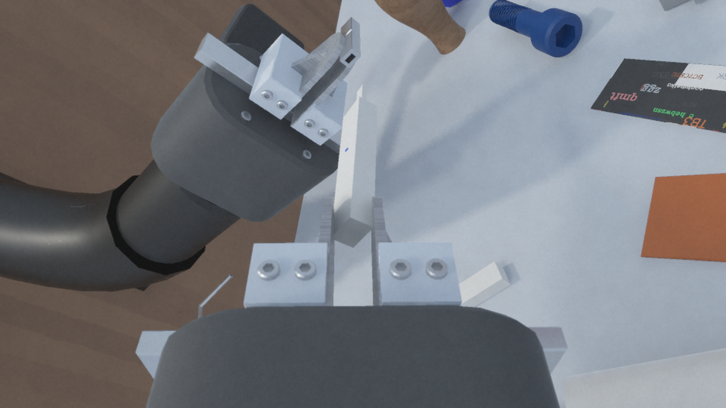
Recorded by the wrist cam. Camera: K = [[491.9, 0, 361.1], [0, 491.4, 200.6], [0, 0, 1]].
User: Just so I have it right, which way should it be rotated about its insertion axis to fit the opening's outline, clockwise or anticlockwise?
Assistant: Clockwise
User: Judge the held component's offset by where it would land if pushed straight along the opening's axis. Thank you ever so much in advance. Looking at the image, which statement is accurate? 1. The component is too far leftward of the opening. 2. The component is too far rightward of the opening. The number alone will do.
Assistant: 2
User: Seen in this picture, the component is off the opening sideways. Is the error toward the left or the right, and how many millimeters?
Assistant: Toward the right, 4 mm
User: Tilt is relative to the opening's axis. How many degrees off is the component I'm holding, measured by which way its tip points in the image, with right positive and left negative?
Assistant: 3°
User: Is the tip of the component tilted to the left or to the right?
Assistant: The tip is tilted to the right.
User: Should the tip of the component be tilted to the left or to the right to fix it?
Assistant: The tip should be tilted to the left.
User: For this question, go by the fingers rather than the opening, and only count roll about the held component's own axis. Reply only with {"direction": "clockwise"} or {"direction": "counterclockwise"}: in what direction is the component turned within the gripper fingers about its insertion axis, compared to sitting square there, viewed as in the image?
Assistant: {"direction": "clockwise"}
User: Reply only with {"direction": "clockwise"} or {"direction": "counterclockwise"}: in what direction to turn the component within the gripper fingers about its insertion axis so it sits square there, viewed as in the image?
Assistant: {"direction": "counterclockwise"}
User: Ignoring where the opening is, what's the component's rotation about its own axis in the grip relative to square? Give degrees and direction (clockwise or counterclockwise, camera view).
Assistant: 31° clockwise
